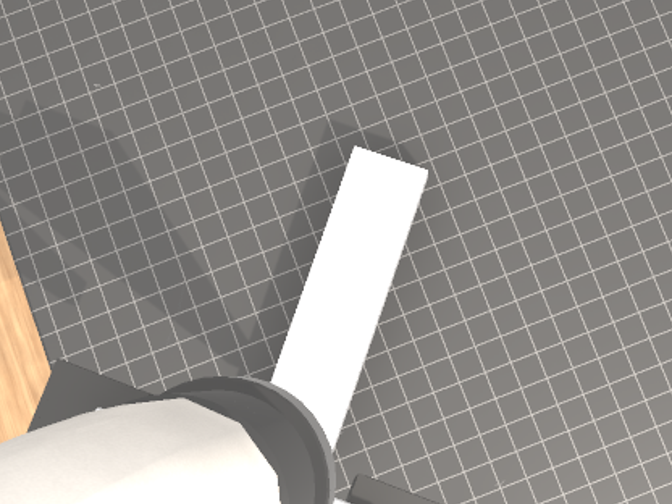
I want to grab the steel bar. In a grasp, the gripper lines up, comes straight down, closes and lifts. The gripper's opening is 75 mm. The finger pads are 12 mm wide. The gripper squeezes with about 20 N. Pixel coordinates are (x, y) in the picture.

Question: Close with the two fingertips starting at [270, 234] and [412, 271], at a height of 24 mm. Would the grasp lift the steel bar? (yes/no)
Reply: no
